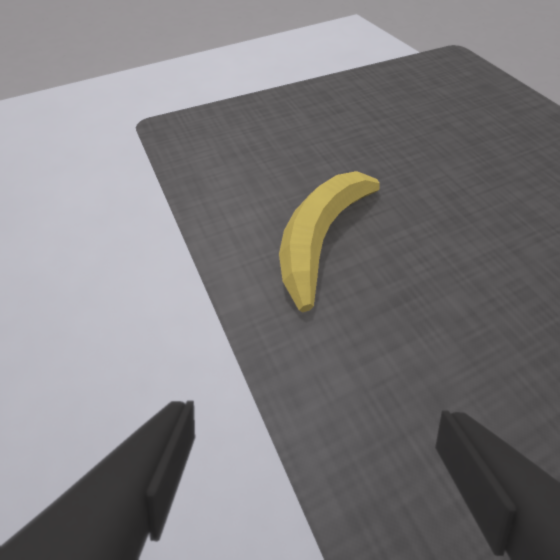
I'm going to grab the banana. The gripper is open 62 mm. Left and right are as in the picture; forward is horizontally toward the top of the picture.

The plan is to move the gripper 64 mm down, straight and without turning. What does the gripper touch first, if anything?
Nothing

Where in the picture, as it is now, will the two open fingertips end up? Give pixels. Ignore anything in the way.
(223, 458) and (377, 464)

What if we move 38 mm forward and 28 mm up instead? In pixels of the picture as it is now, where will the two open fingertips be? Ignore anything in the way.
(195, 234) and (442, 243)

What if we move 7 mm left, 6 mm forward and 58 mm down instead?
(205, 439) and (361, 445)

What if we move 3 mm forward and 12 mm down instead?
(203, 418) and (420, 427)

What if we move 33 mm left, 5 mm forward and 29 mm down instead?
(110, 425) and (299, 433)
